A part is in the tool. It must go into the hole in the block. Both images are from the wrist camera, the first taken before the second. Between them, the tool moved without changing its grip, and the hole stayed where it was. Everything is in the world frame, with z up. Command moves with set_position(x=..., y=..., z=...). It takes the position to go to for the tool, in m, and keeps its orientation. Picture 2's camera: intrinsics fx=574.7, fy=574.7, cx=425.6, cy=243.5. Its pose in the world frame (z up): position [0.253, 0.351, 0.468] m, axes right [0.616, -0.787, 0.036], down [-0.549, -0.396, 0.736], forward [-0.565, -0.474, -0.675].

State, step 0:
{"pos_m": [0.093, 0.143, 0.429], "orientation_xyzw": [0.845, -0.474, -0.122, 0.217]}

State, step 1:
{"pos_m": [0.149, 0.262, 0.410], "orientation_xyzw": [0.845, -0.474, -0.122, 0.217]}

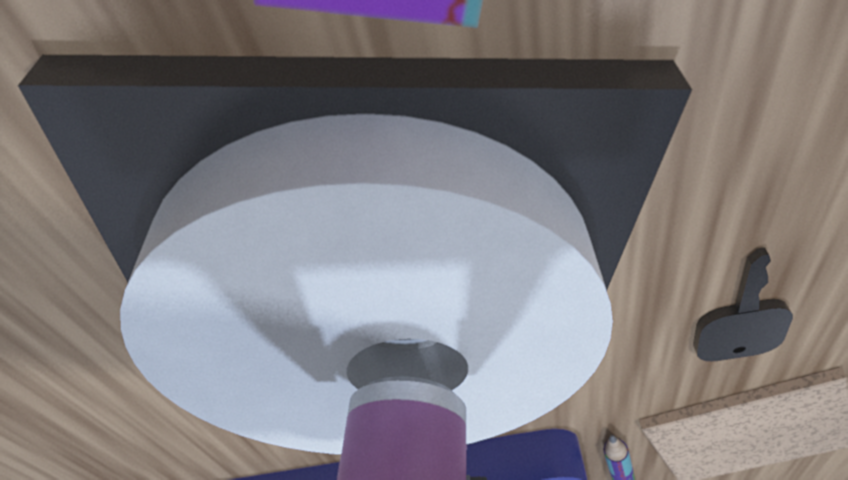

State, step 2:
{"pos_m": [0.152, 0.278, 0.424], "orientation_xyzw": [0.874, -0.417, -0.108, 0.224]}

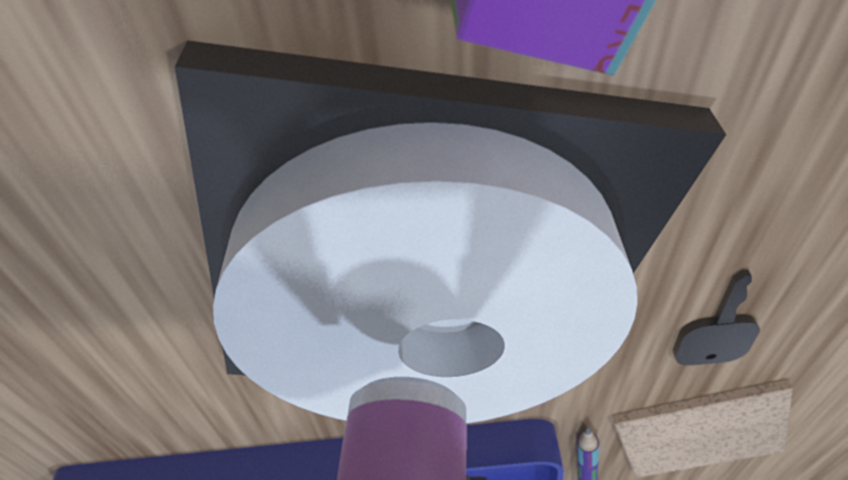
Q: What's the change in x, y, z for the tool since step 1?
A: [0.003, 0.016, 0.014]
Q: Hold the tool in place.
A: set_position(x=0.152, y=0.278, z=0.424)
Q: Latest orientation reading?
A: [0.874, -0.417, -0.108, 0.224]
